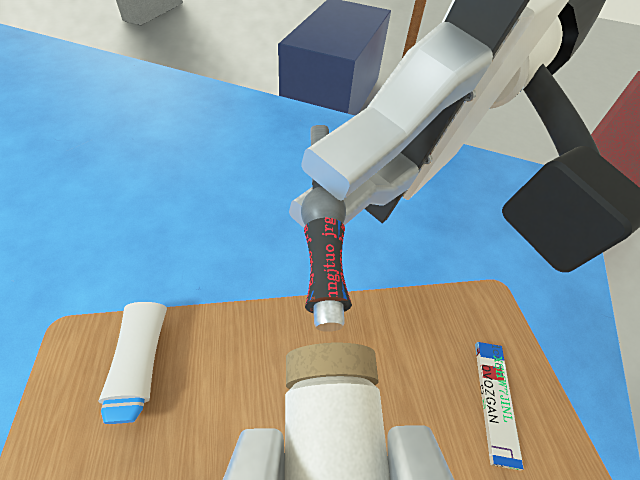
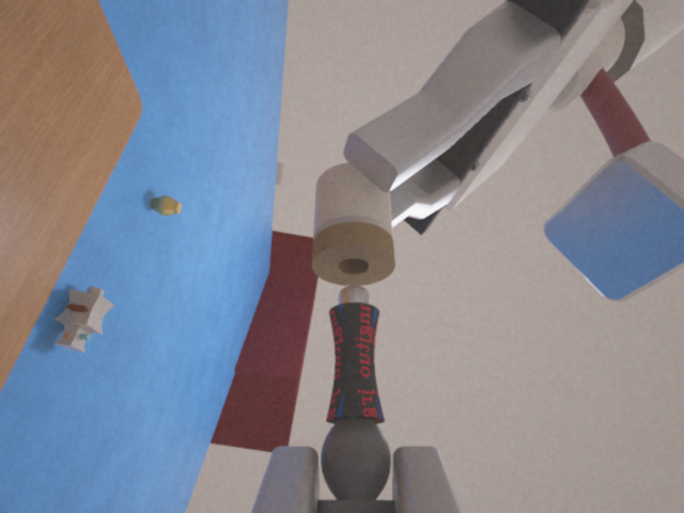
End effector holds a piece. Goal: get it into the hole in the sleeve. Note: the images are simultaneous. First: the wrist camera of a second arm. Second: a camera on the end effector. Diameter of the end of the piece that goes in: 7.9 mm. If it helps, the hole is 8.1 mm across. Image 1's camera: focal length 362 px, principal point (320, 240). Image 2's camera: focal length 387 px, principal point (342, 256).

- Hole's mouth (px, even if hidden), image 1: (330, 356)
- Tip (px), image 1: (329, 327)
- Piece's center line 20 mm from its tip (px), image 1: (325, 259)
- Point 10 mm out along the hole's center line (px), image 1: (328, 316)
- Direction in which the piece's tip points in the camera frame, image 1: [0.04, 0.84, -0.54]
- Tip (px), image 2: (354, 292)
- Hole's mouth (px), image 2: (353, 267)
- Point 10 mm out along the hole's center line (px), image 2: (353, 302)
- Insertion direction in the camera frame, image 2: [0.00, -0.85, 0.52]
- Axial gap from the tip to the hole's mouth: 7.2 mm
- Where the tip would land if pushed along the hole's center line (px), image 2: (353, 266)
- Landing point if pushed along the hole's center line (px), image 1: (331, 355)

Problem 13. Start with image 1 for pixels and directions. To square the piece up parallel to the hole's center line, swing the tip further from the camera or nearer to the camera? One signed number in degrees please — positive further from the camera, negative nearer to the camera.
0

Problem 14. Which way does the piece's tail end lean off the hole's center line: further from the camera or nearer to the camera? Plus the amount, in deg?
0 deg

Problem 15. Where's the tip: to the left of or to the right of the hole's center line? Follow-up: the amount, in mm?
0.1 mm right

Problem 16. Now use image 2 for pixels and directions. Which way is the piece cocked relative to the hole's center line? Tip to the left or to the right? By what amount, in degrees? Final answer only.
0 deg

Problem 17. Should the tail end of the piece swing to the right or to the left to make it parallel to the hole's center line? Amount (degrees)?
0 deg
